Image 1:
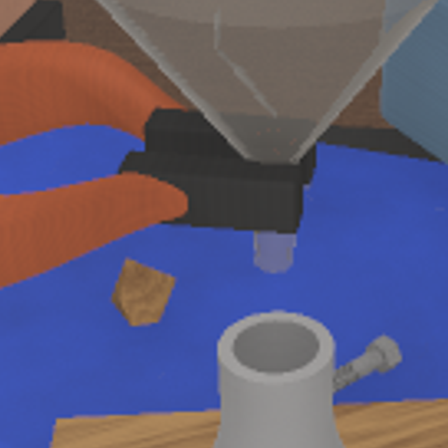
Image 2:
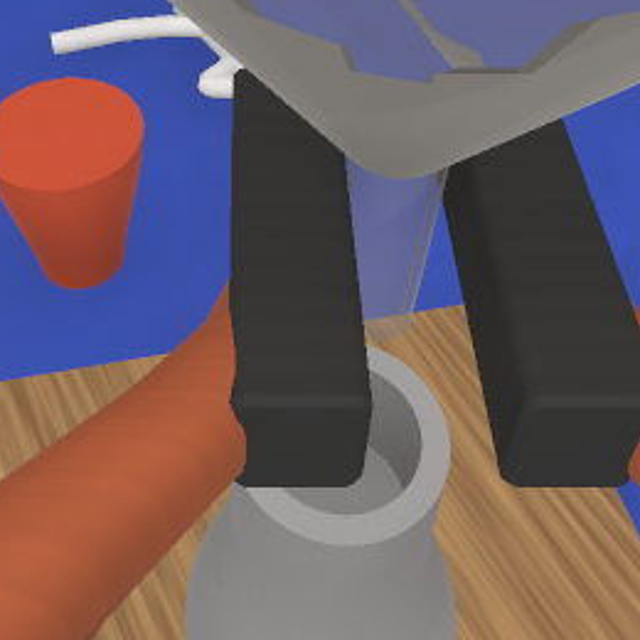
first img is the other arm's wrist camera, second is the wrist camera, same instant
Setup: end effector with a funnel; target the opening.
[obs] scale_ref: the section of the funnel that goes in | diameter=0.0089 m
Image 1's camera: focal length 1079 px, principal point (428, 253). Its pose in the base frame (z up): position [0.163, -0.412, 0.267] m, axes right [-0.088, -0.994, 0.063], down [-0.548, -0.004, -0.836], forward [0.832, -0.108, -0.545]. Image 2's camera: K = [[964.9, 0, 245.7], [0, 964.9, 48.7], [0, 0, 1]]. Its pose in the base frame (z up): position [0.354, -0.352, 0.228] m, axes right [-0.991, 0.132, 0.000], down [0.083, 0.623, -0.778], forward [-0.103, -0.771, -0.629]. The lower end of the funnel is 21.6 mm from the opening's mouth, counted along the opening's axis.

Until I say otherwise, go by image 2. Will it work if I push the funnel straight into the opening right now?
Yes. It's lined up and straight, so slide it straight in.
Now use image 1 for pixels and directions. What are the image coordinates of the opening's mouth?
(276, 346)
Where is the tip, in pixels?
(274, 262)
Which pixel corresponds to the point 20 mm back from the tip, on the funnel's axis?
(272, 169)
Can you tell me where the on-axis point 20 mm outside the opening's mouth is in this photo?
(274, 263)
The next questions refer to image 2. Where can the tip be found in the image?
(373, 308)
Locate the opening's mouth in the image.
(340, 433)
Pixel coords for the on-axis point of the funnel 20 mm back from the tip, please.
(393, 157)
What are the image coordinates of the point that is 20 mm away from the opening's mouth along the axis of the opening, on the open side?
(353, 321)
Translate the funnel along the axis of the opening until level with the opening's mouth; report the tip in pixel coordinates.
(356, 431)
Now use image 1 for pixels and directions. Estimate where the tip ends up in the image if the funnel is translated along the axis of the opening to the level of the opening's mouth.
(276, 351)
